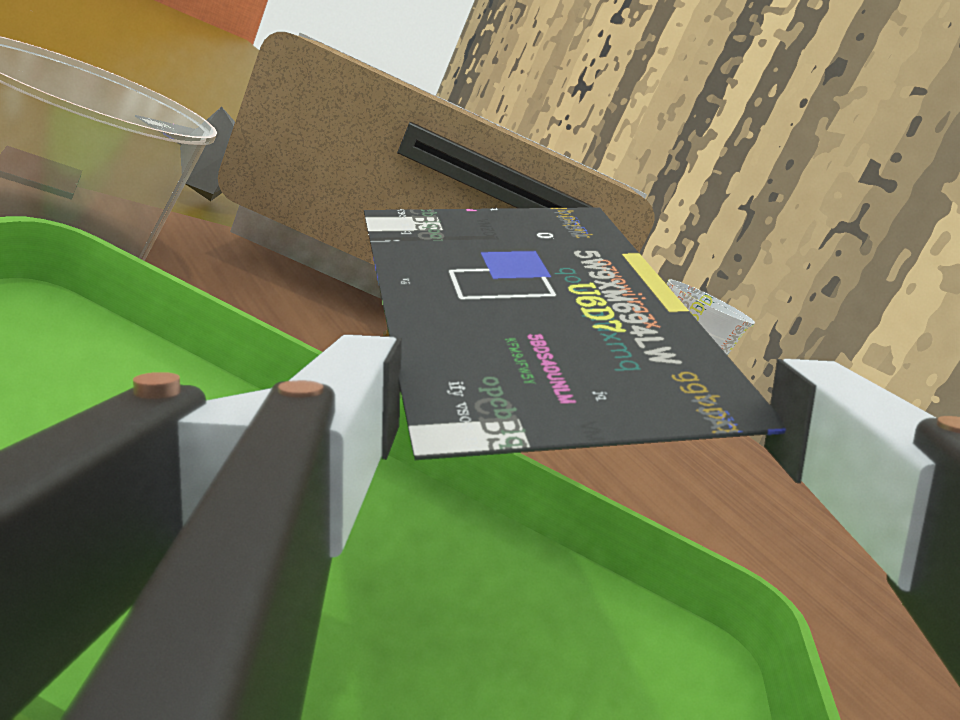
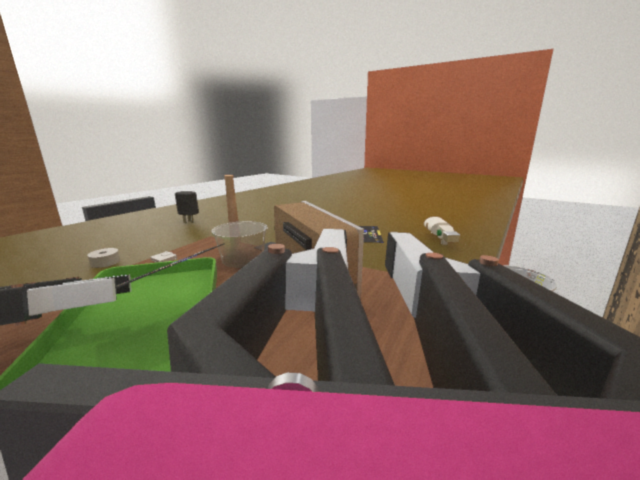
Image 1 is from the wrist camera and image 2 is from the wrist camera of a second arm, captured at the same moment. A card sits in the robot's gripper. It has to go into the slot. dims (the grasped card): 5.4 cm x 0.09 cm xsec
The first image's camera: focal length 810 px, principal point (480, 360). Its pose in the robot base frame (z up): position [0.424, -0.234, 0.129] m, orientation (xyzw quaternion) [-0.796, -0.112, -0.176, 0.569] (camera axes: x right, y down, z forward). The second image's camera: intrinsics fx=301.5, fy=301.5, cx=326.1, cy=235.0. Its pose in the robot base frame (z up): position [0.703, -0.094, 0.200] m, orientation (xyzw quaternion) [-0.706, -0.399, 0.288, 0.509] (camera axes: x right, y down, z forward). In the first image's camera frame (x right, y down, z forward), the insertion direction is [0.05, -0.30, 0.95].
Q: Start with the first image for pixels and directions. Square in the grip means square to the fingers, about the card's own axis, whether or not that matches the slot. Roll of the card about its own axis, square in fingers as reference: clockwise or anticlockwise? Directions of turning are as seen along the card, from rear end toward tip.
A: clockwise
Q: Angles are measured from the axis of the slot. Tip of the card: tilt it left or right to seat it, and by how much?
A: Right by 14°
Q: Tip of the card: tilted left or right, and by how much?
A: Left by 14°
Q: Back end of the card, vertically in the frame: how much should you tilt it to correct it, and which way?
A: 15°, up
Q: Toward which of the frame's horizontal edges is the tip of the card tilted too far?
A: Toward the top edge
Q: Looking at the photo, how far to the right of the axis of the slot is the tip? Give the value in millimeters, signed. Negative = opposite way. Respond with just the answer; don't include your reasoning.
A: -0.1
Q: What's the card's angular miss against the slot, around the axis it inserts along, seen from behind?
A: 21 degrees counterclockwise
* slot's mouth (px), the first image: (495, 180)
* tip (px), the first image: (485, 210)
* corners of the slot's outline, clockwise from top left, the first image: (417, 141), (575, 214), (572, 219), (415, 147)
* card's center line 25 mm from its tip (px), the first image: (510, 256)
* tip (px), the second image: (213, 247)
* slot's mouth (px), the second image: (293, 235)
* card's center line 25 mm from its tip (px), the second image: (185, 258)
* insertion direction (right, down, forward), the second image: [0.90, -0.14, 0.42]
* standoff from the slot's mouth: 74.1 mm
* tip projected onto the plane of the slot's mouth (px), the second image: (293, 235)
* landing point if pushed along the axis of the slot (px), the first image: (495, 181)
